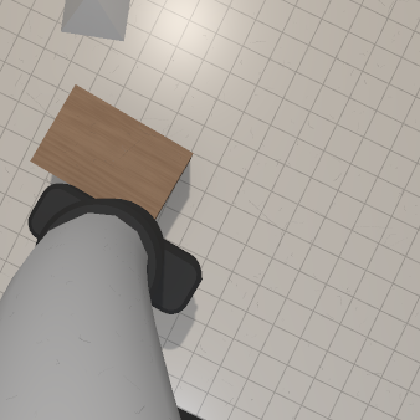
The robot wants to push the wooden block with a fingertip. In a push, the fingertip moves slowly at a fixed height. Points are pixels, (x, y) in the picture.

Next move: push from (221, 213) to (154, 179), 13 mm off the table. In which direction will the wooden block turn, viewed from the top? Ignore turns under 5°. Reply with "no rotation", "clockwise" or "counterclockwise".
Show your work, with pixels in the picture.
In the picture, it goes mostly left.
The center of mass is at (117, 160).
The push's line passes through the center of mass.
Pushing left, through the center of mass, slides it with almost no turn.
Answer: no rotation
